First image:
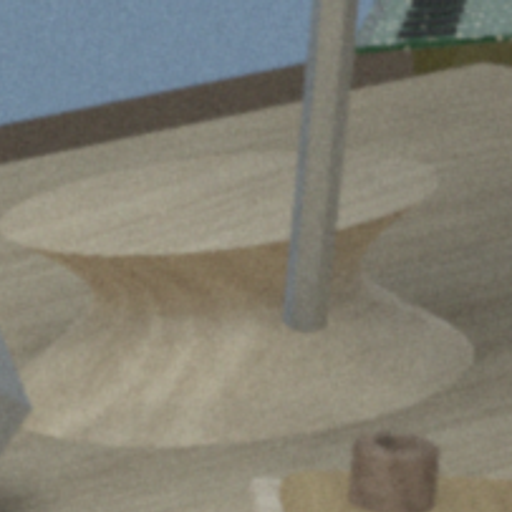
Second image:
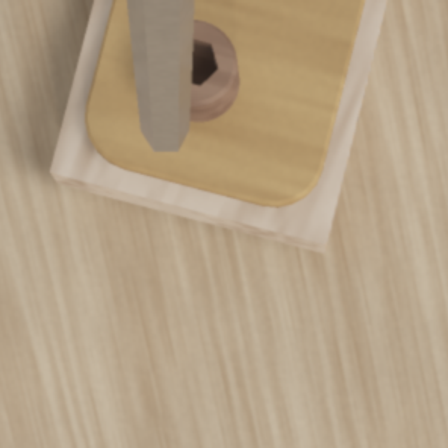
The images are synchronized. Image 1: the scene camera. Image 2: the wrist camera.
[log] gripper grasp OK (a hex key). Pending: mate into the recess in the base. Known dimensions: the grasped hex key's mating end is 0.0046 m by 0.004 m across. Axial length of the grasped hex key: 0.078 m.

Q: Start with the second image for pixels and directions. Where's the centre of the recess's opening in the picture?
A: (193, 61)
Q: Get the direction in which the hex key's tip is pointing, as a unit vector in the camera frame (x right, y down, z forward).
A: [-0.16, 0.00, 0.99]
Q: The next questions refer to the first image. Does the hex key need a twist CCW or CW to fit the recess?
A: It needs a 17° twist CW.
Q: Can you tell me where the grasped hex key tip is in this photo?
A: (304, 326)
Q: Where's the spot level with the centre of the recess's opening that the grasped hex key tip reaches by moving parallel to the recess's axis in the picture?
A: (294, 440)
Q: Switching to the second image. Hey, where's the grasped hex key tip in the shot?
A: (165, 131)
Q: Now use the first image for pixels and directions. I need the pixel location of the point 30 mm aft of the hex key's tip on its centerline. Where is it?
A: (332, 34)
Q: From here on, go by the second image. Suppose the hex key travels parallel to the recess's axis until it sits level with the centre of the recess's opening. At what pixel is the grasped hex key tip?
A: (175, 162)
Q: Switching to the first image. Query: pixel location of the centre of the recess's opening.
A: (396, 443)
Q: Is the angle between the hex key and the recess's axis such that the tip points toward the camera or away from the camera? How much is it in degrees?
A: away, 5°
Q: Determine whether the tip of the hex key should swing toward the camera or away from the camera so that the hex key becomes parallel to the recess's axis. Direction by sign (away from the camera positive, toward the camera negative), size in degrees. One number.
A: -5
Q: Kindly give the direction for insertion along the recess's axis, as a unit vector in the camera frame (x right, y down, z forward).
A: [-0.07, 0.94, 0.33]
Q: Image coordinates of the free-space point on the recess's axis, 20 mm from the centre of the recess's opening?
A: (415, 253)
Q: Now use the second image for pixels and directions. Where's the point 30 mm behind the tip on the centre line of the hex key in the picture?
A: (161, 29)
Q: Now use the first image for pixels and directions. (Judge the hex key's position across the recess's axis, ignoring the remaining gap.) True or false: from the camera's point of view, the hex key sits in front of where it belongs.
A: True
